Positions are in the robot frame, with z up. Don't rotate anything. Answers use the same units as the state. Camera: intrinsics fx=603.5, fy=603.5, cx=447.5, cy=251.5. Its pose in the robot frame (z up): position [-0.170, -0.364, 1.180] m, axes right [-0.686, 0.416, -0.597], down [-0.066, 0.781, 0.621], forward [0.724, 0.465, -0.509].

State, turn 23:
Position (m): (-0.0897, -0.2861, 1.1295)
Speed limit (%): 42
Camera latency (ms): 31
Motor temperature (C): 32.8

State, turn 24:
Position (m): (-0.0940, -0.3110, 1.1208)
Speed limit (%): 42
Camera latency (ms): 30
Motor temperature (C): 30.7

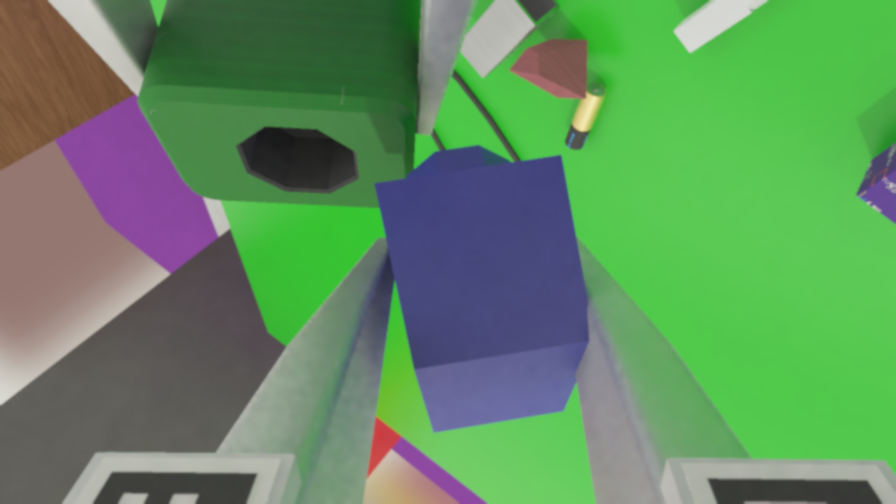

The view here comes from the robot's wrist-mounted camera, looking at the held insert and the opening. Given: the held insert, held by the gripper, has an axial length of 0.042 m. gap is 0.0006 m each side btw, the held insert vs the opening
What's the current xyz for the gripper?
(-0.0940, -0.3110, 1.1208)

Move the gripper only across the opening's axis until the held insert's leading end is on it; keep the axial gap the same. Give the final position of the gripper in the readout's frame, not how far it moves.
(-0.0723, -0.3236, 1.1388)

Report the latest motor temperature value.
30.7 C

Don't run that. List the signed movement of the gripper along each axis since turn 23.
(-0.0043, -0.0249, -0.0087)
